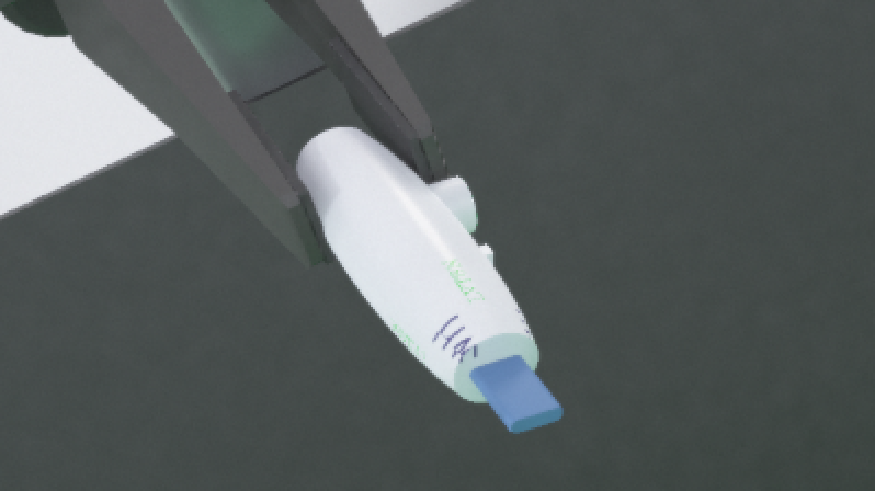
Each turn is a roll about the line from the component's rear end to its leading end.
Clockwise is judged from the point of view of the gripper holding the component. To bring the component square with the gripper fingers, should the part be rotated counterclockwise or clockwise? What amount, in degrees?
Clockwise, 14 degrees

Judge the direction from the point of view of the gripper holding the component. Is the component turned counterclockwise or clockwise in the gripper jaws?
Counterclockwise

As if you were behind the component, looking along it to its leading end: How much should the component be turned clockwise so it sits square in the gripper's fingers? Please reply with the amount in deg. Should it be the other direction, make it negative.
14

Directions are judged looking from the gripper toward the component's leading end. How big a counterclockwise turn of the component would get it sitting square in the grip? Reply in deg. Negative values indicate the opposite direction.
-14
